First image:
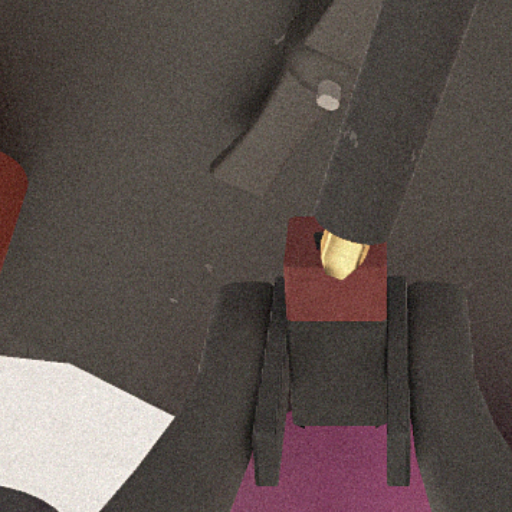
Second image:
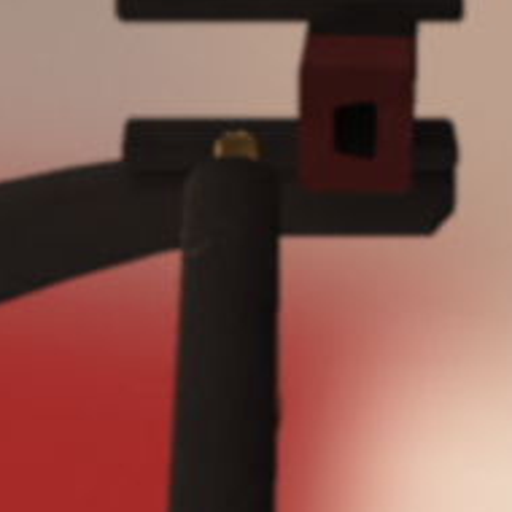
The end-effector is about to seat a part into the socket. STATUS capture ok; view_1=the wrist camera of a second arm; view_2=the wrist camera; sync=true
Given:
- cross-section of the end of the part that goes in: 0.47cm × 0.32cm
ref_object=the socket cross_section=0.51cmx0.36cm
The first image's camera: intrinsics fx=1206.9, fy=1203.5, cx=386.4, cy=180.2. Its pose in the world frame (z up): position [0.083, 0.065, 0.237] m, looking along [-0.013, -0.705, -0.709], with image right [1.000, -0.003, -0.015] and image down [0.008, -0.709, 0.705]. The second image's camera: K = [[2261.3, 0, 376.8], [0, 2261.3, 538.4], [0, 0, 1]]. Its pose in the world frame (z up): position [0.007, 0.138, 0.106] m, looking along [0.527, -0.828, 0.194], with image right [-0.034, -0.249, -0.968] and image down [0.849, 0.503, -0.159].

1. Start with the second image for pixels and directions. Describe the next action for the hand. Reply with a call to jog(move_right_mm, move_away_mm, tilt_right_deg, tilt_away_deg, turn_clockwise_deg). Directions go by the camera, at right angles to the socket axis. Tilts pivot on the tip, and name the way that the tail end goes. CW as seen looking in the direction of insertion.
jog(9.4, -1.9, -6, -17, -9)
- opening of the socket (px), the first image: (336, 241)
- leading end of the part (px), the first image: (335, 272)
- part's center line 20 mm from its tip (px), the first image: (395, 100)
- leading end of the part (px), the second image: (235, 143)
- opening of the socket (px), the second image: (354, 130)
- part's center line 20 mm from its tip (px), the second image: (228, 313)
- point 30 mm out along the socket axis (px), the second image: (335, 288)
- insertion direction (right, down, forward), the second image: [0.04, -0.53, 0.85]
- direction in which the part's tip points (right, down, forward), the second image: [-0.02, -0.76, 0.65]
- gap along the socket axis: 0.0029 m
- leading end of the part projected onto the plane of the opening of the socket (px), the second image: (238, 129)
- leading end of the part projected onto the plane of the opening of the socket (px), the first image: (335, 296)
